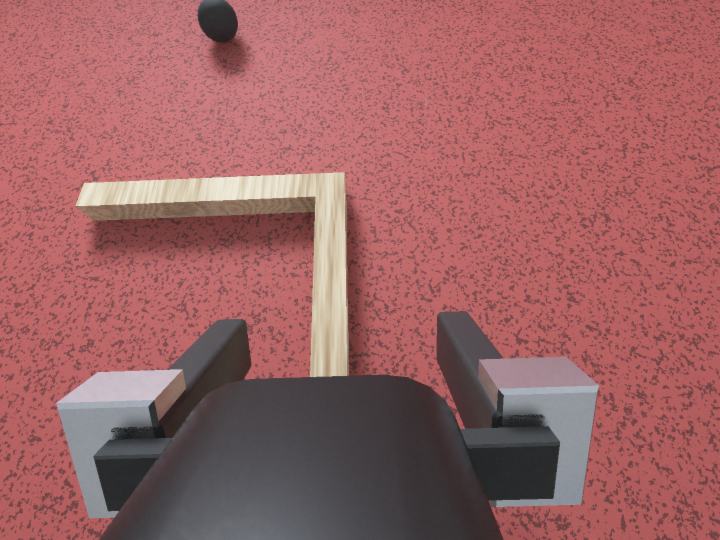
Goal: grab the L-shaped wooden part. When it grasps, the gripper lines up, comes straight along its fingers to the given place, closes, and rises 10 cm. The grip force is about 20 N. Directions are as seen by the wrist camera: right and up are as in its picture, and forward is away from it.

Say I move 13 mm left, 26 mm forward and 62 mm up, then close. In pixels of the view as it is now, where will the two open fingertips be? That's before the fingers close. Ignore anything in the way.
(239, 203) and (397, 197)

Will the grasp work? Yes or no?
No

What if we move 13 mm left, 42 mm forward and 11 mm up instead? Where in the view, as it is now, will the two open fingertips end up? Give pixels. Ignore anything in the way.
(249, 306) and (394, 301)
